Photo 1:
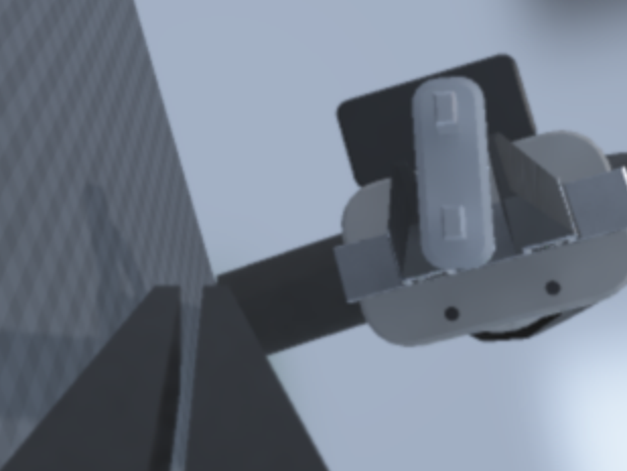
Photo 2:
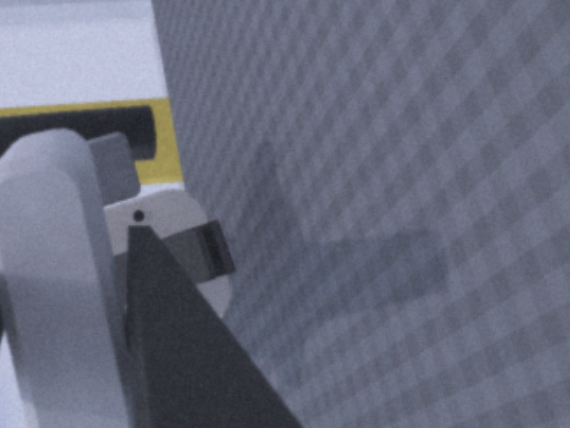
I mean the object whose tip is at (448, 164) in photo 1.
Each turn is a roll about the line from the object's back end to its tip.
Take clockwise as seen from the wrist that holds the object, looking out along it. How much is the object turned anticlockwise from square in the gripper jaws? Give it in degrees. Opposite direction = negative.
13

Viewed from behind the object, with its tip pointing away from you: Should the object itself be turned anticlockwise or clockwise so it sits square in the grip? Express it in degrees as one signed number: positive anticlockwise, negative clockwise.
-13

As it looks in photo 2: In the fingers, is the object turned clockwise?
No
